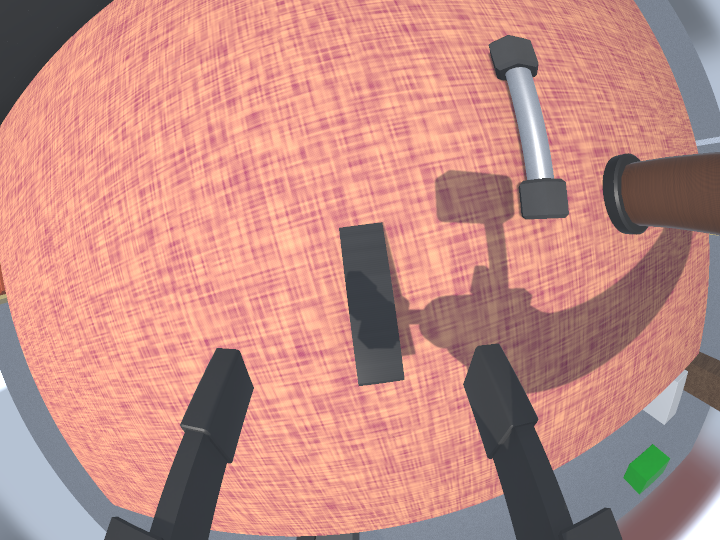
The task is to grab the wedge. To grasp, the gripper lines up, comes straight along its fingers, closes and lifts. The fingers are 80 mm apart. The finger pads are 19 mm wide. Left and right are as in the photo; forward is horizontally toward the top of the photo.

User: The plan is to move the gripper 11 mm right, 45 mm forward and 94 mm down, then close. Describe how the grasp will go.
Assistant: The fingers miss it, and close on air.
